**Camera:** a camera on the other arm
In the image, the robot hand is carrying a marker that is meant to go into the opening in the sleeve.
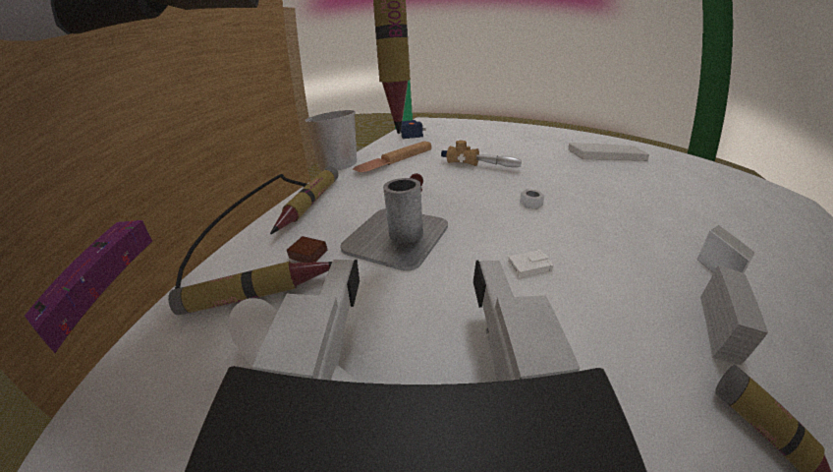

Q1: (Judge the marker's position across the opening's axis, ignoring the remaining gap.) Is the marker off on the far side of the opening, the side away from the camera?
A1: No
